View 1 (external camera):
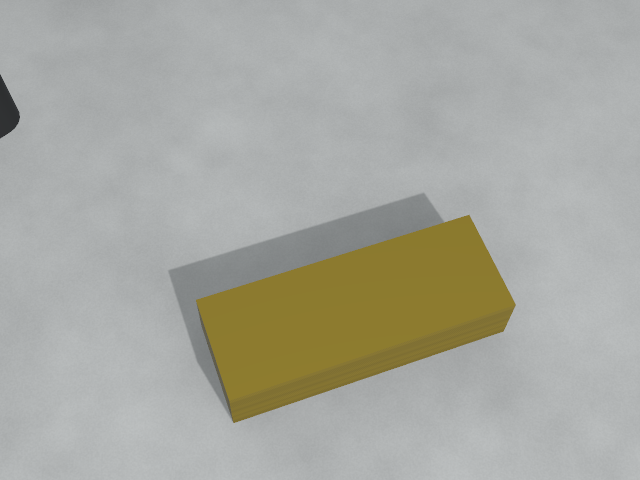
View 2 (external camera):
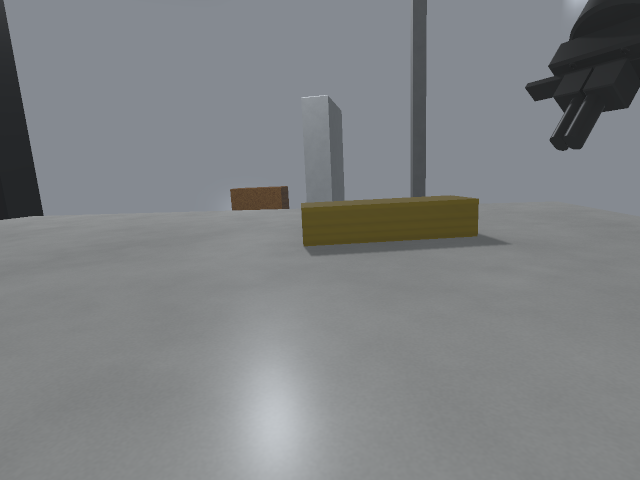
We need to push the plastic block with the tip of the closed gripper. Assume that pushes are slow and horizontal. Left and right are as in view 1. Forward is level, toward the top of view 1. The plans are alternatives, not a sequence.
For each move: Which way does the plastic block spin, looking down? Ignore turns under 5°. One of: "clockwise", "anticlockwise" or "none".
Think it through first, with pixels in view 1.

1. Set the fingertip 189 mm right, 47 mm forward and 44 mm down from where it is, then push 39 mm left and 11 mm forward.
Center of mass: (354, 316)
Path: (524, 355) to (420, 327)
Looking along the push, its line passes 2 mm right of the center of mass.
The fingertip meets that side 54° from head-on, so it slides along it, and the force ends up right of the center of mass.
That turns it counterclockwise.
Answer: anticlockwise

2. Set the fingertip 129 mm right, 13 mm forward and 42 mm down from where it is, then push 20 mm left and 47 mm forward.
Center of mass: (354, 316)
Path: (367, 440) to (310, 320)
Looking along the push, its line passes 17 mm left of the center of mass.
Pushing on the left turns it clockwise.
Answer: clockwise
